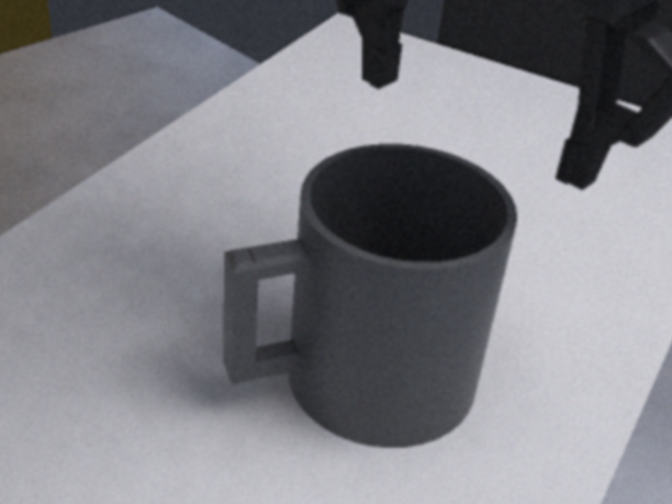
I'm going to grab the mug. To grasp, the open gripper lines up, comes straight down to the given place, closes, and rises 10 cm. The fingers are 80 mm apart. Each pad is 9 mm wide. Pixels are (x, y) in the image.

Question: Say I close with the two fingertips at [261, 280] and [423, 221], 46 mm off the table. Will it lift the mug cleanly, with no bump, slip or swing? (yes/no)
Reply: no
